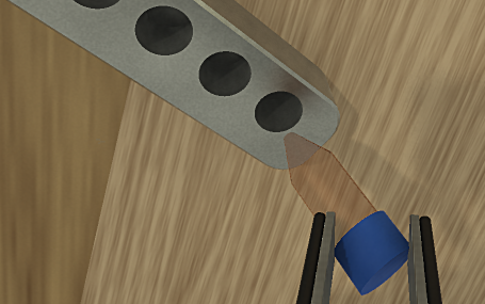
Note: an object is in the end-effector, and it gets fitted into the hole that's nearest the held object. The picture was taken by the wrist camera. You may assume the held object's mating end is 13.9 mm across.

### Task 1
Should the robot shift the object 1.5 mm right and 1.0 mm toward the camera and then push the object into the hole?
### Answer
Not yet. That move goes the wrong way. Tilt the object's tail end 21.4° left and 25.7° toward the camera, pivoting on its tip. Move the object 1.5 mm left and 1.0 mm toward the camera. Then guide it straight in.
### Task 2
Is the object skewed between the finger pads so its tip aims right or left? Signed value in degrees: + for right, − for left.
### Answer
-39.1
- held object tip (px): (288, 136)
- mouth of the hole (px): (278, 112)
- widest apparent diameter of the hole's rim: 49 px
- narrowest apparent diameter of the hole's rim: 40 px
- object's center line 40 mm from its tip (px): (372, 250)
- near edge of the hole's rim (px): (274, 91)
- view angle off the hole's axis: 32.3°
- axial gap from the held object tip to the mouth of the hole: 12.3 mm
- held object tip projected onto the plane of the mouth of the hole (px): (284, 113)
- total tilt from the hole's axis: 33.0°
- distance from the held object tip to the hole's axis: 1.8 mm
